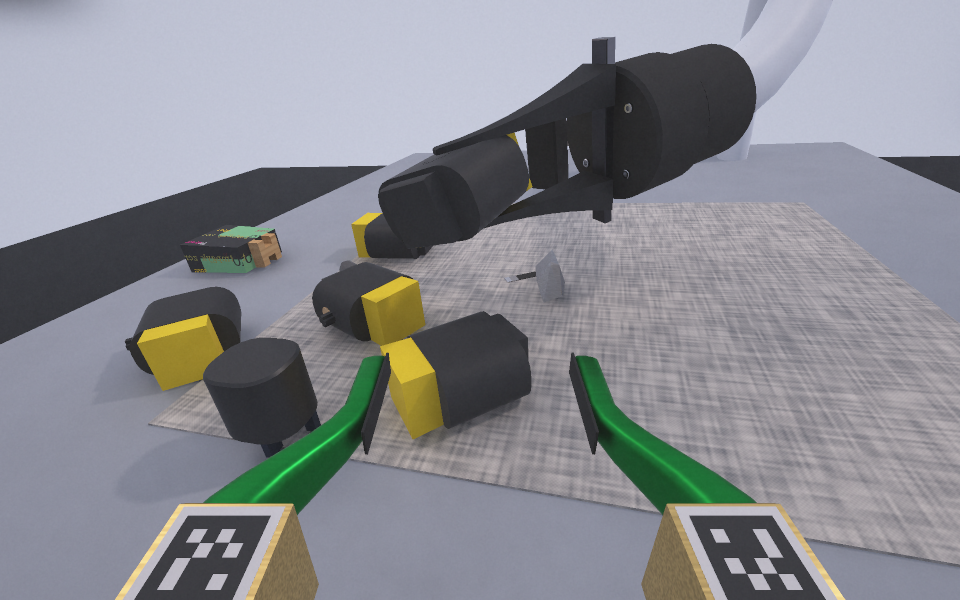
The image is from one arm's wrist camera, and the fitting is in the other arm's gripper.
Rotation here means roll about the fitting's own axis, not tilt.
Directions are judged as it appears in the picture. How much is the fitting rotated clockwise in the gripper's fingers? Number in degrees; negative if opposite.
-15

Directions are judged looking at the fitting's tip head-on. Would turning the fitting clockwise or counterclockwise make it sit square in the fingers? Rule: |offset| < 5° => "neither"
Clockwise

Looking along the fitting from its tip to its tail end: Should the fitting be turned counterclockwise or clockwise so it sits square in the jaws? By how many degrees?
15° clockwise
